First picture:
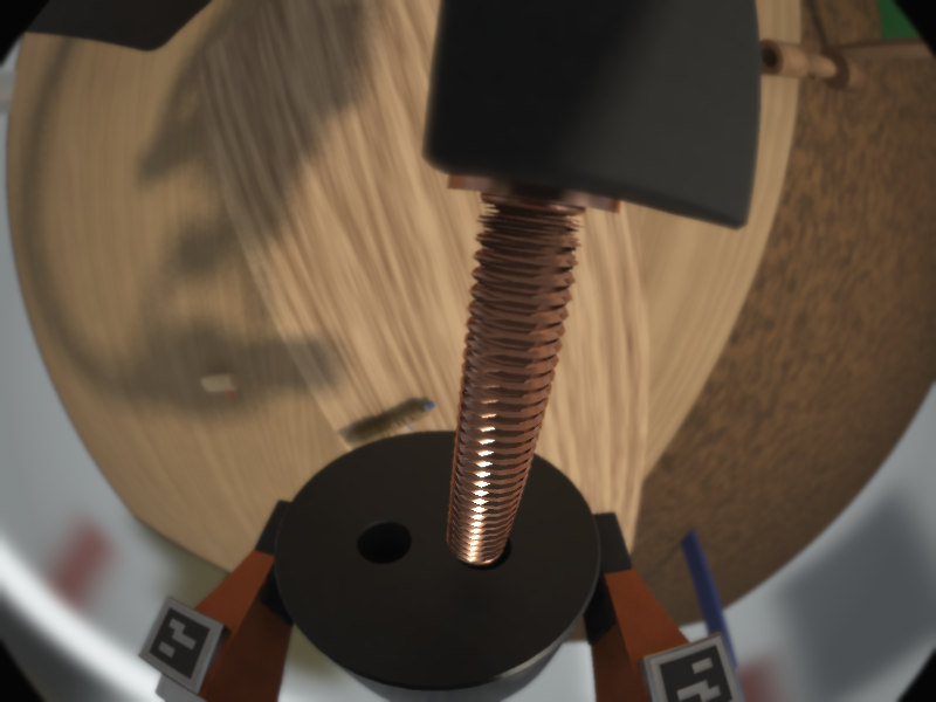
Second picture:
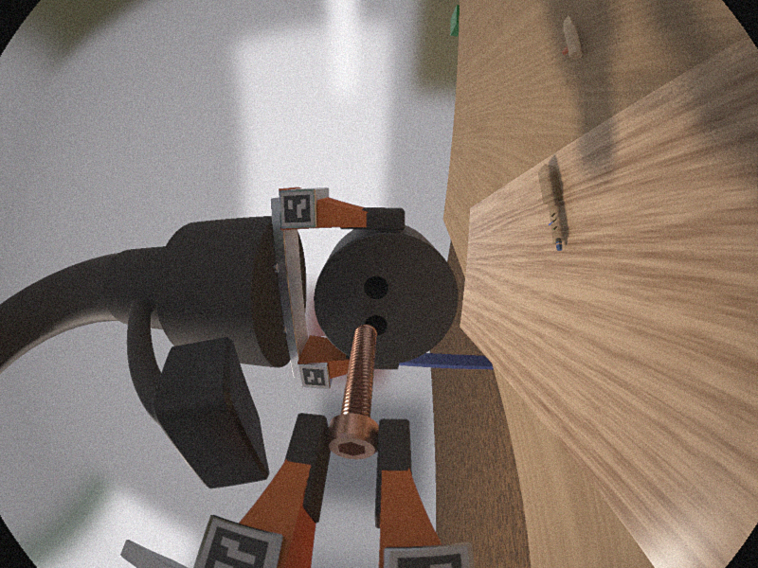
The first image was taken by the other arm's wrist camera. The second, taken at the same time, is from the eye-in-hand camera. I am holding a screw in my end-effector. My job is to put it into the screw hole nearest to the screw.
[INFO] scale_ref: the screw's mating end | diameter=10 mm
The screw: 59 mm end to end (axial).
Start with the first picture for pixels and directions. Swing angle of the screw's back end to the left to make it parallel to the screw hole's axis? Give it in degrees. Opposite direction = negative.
6

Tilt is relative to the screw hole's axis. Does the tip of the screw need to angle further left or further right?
Further right

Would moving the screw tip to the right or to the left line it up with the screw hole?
right

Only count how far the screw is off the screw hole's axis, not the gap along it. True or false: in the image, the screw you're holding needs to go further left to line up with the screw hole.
False

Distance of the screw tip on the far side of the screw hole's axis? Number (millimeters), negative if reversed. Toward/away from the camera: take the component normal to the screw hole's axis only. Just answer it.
-5

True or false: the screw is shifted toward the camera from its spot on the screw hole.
True

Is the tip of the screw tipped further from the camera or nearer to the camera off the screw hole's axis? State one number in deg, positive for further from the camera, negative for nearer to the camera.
3

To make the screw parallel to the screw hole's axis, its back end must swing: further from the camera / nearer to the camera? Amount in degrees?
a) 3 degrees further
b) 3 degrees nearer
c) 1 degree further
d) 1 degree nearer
a
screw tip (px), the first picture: [476, 540]
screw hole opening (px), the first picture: [482, 546]
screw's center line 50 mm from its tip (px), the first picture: [532, 205]
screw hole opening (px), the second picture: [376, 325]
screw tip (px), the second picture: [365, 332]
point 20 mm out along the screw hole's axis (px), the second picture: [376, 349]
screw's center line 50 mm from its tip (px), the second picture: [354, 425]
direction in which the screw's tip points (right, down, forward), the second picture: [0.03, -0.45, 0.89]
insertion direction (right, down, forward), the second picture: [-0.03, -0.36, 0.93]
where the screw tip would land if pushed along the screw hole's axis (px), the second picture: [366, 323]
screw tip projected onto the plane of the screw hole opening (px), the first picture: [475, 566]

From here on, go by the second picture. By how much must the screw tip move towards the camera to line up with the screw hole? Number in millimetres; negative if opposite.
-1
